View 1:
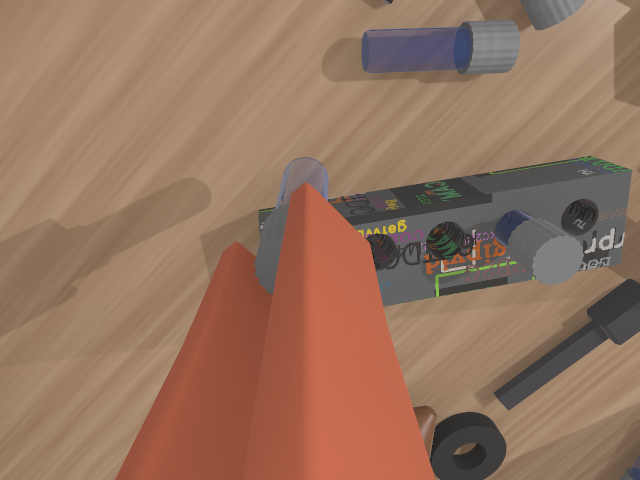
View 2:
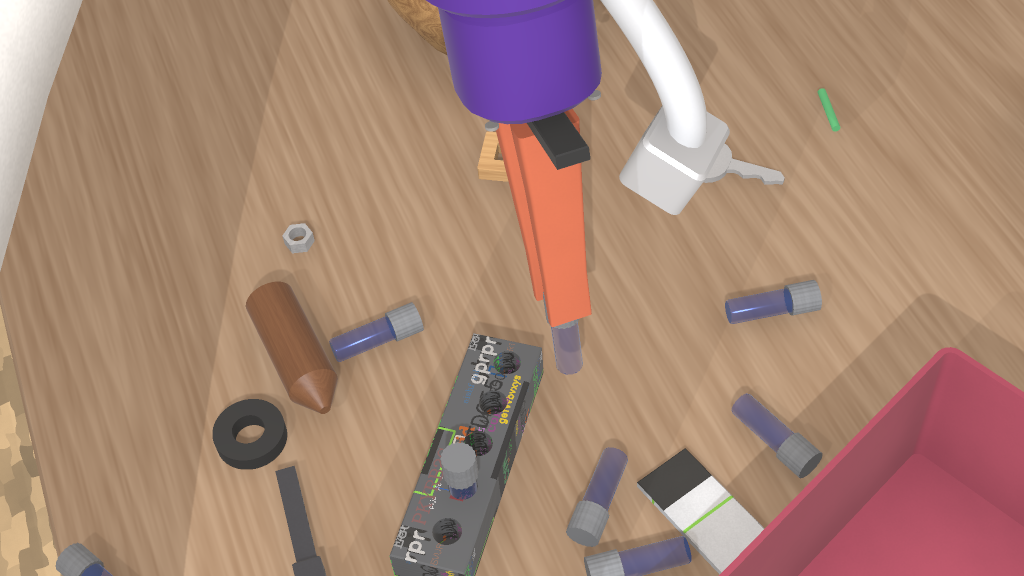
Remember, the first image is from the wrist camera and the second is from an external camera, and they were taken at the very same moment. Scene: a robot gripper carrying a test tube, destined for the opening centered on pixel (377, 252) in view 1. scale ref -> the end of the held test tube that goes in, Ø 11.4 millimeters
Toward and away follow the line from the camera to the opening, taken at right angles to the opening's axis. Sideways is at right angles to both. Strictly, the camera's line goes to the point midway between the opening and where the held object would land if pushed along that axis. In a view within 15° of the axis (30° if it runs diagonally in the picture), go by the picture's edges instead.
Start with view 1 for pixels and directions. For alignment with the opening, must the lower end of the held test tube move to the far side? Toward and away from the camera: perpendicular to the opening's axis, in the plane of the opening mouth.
Yes
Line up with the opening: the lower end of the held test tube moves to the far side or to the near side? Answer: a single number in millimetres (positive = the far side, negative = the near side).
34.1
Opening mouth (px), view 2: [493, 402]
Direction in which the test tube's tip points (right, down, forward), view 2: [0.12, 0.75, 0.66]
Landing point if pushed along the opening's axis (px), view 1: [301, 166]
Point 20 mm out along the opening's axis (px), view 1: [395, 282]
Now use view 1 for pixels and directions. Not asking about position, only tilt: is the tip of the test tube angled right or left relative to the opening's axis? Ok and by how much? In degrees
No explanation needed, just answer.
11° right
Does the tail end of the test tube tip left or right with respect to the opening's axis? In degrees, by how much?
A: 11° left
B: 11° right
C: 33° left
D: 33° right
A
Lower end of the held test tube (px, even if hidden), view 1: [305, 177]
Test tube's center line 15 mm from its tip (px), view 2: [566, 340]
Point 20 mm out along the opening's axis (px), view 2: [489, 376]
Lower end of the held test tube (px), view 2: [569, 366]
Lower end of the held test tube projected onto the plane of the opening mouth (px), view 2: [570, 381]
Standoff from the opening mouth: 11.5 mm
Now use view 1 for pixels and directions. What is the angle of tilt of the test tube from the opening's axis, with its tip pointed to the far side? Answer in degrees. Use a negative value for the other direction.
-3
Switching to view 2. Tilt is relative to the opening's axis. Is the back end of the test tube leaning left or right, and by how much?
Left, 3°
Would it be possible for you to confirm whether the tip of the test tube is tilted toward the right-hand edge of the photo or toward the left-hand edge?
It is tilted toward the right-hand edge.
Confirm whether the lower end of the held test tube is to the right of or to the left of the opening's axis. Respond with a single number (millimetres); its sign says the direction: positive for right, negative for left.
34.1
